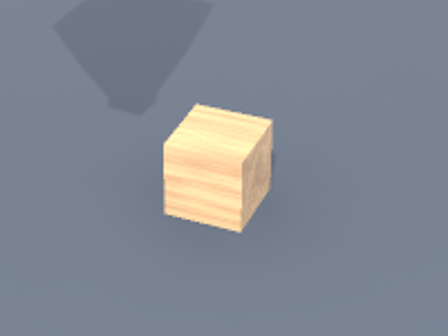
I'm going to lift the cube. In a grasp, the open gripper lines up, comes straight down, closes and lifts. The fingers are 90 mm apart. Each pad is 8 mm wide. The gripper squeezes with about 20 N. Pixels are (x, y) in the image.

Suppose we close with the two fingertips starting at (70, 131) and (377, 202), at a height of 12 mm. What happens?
It's held firmly, and lifts cleanly.
